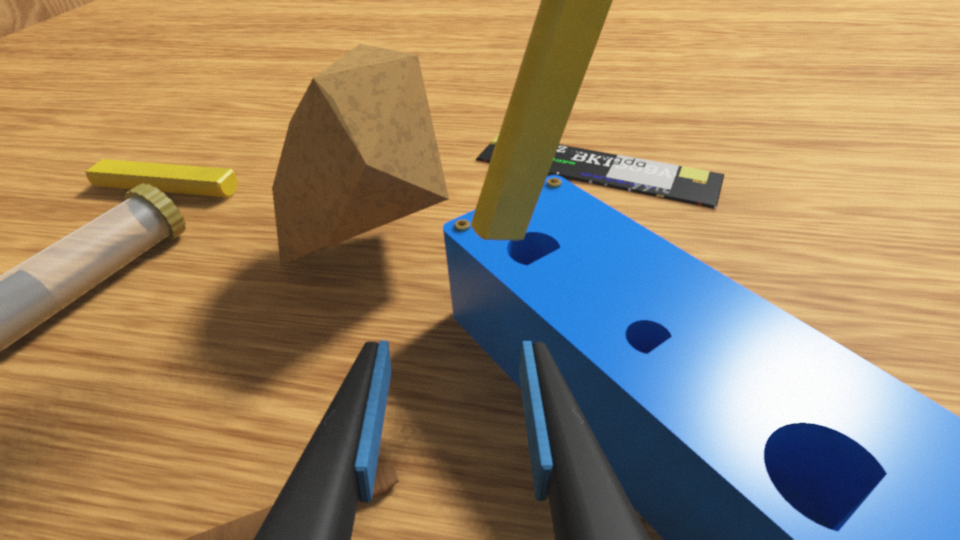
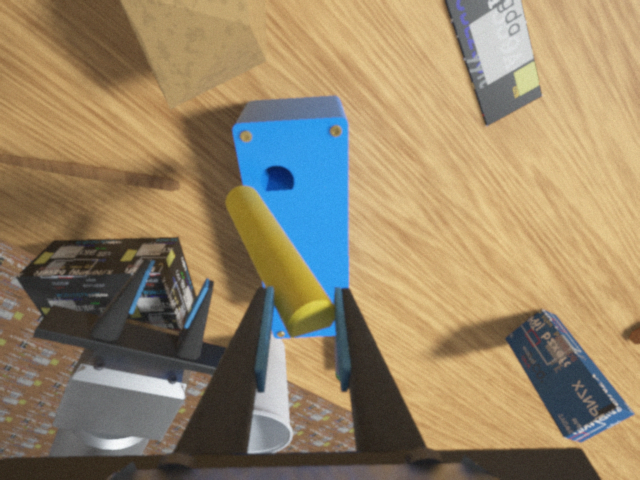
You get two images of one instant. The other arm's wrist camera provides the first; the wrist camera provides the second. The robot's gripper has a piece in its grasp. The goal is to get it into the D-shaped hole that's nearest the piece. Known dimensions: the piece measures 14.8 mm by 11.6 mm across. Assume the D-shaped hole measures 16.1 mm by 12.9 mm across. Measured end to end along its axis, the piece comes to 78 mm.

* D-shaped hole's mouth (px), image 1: (533, 248)
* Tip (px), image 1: (496, 234)
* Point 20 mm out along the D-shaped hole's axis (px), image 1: (535, 192)
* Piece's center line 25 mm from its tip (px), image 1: (526, 146)
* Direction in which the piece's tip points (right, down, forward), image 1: [-0.28, 0.84, 0.47]
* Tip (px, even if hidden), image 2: (242, 200)
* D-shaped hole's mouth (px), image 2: (277, 181)
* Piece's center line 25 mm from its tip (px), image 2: (258, 228)
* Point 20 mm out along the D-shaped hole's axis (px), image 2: (274, 201)
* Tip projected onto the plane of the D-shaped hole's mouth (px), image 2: (246, 186)
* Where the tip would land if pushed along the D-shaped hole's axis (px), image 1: (497, 271)

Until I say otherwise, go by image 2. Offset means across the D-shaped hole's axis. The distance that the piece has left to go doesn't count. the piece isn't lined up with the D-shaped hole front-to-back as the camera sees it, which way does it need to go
forward, toward the camera

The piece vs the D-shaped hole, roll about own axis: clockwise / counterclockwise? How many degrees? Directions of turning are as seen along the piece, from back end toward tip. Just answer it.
Clockwise, 8.4°

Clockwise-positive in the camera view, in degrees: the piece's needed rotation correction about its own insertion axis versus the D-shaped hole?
-8.4°

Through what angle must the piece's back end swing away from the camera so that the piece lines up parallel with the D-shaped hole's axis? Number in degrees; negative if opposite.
7.3

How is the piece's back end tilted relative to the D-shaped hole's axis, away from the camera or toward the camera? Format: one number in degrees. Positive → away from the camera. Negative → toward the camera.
-7.3

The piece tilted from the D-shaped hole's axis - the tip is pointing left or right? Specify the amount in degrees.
Left, 21.8°

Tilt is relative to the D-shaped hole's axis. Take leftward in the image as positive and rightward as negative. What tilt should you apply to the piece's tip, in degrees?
-21.8°

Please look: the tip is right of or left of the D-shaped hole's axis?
Left

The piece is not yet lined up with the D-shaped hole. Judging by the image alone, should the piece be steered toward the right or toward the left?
Toward the right
